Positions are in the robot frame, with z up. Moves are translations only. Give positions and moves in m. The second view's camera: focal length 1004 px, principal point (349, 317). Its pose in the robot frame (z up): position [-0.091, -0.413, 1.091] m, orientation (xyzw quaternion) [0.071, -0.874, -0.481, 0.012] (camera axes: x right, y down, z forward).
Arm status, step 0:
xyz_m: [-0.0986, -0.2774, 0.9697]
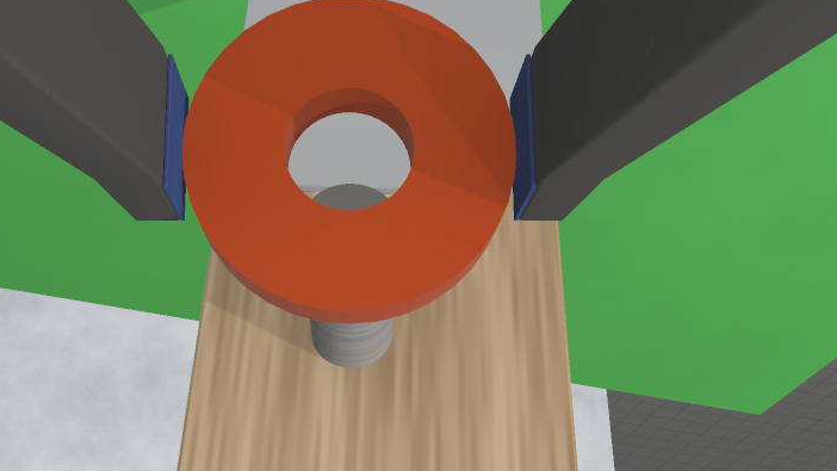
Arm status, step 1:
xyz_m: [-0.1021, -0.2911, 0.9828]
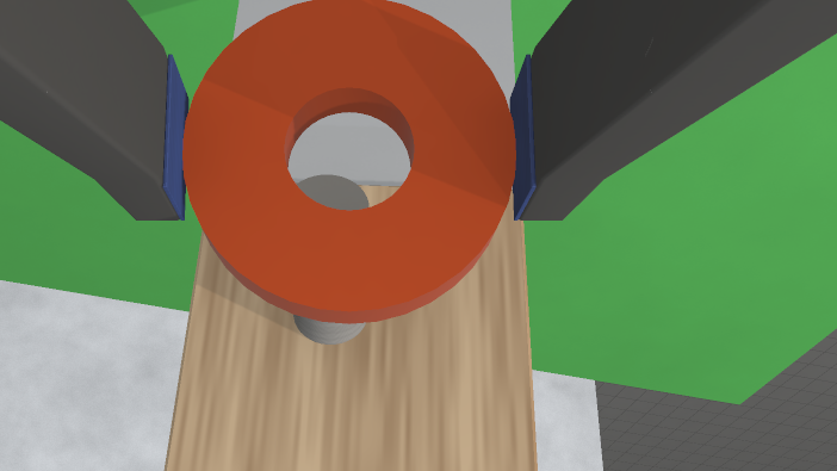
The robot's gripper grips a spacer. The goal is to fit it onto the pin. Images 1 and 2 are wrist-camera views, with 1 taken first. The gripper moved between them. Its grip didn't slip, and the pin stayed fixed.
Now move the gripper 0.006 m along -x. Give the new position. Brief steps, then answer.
Now at [-0.1021, -0.2911, 0.9828]
Move by [-0.0060, 0.0000, 0.0000]
x: -0.1021 - 0.0060 = -0.1081
y: -0.2911 + 0.0000 = -0.2911
z: 0.9828 + 0.0000 = 0.9828
Answer: [-0.1081, -0.2911, 0.9828]

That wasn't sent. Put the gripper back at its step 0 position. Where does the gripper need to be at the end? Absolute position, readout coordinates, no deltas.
[-0.0986, -0.2774, 0.9697]
